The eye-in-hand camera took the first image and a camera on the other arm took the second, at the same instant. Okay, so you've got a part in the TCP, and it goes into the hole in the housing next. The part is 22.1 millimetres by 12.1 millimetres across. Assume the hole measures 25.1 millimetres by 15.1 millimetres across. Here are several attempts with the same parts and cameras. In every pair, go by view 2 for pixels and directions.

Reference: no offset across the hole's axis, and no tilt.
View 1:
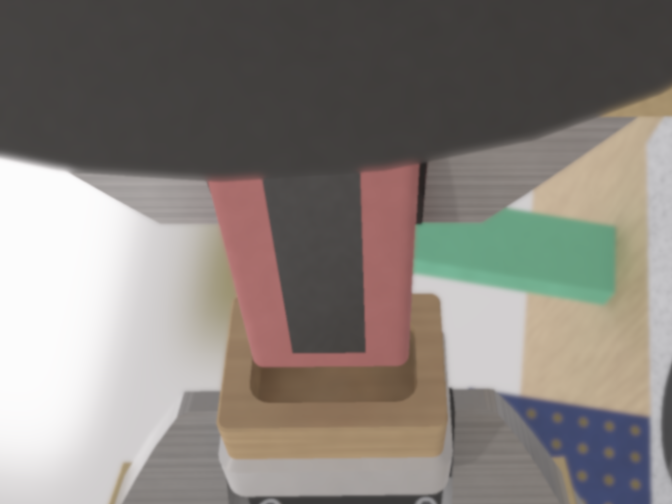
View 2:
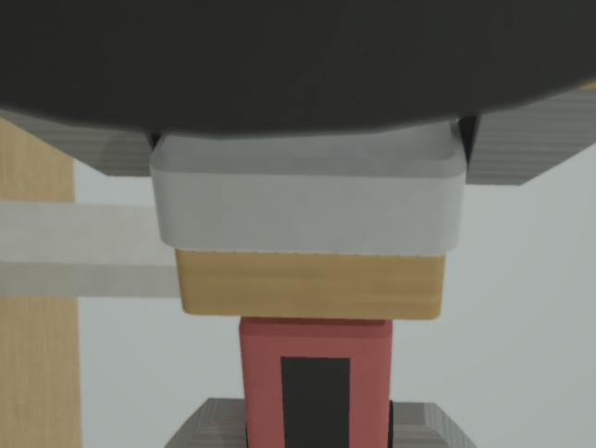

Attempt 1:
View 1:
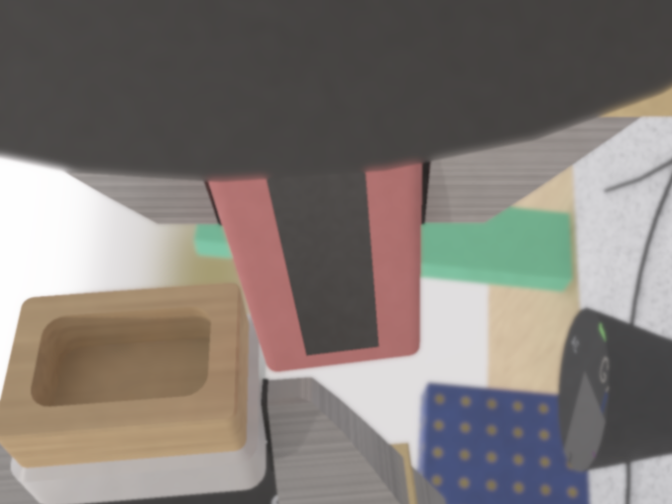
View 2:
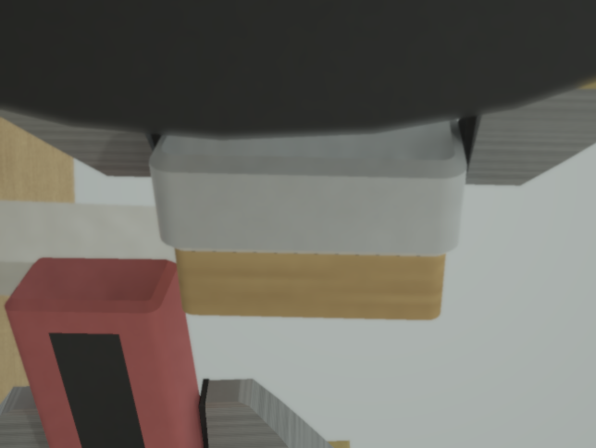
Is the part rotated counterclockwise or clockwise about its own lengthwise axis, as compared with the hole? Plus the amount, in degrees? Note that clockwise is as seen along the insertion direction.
counterclockwise, 2 degrees

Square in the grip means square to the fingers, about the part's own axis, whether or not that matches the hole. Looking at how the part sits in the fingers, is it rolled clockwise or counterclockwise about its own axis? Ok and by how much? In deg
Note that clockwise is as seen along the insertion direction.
counterclockwise, 6 degrees

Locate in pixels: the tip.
[92, 278]

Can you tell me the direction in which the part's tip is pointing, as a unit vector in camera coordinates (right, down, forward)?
[-0.01, -0.87, -0.49]

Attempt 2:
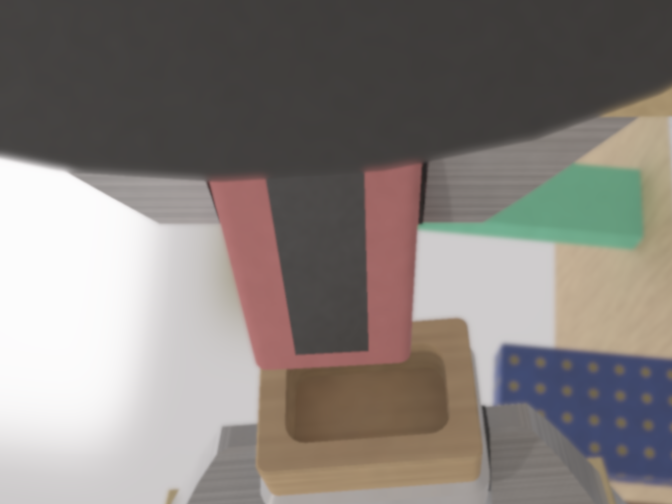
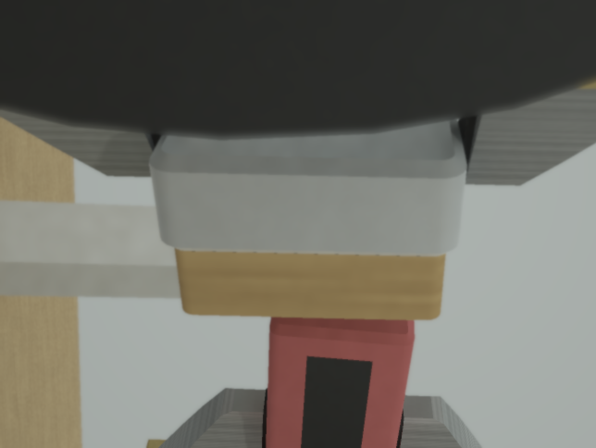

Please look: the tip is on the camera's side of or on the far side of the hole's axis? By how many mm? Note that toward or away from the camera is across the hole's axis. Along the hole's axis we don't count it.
far side, 4 mm

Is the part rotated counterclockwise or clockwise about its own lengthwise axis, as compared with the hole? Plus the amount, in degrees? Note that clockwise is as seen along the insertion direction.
counterclockwise, 1 degree

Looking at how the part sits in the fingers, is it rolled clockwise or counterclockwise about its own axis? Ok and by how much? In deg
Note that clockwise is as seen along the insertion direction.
counterclockwise, 3 degrees

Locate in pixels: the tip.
[344, 306]

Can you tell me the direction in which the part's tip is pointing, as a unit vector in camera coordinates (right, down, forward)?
[0.09, -0.84, -0.54]

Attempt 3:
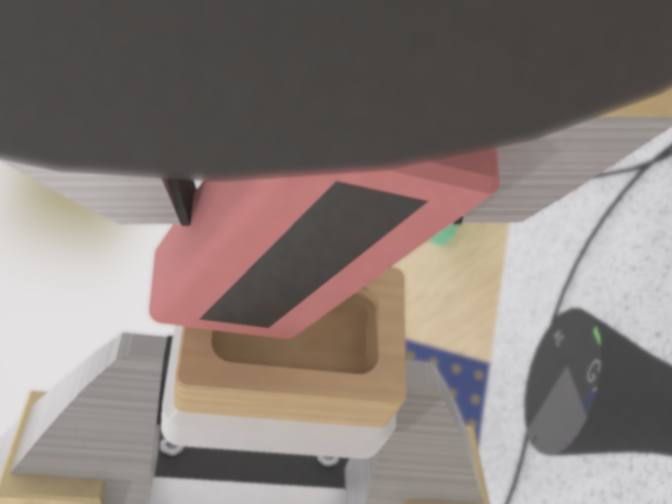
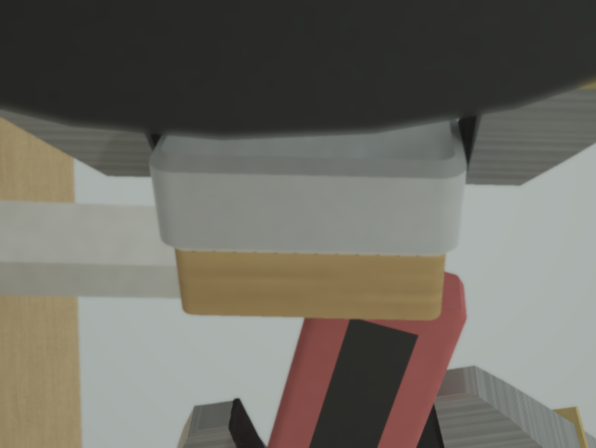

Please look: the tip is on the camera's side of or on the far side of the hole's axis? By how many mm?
far side, 2 mm

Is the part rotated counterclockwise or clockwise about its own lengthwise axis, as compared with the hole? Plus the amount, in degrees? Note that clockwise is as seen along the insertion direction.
counterclockwise, 4 degrees

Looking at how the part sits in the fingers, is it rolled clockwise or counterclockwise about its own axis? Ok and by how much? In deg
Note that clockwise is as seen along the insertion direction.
counterclockwise, 1 degree

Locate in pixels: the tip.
[395, 274]

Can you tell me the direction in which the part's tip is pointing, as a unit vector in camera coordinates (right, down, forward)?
[0.27, -0.88, -0.40]

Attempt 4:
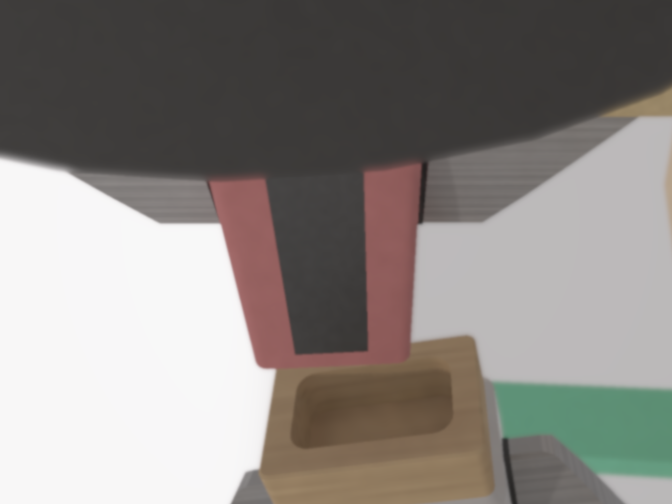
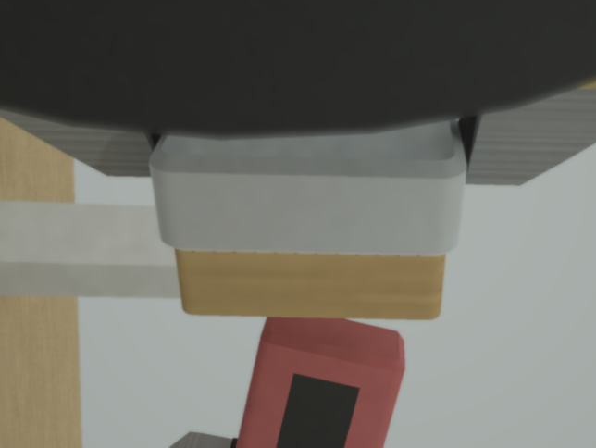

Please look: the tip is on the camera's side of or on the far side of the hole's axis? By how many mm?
far side, 1 mm

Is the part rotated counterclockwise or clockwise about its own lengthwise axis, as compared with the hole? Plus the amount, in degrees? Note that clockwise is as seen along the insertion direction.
counterclockwise, 3 degrees

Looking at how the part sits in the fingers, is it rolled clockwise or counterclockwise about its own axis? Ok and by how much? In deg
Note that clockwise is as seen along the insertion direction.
counterclockwise, 3 degrees

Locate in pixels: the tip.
[336, 331]

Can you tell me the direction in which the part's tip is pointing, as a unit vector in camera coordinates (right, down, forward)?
[0.23, -0.94, -0.25]
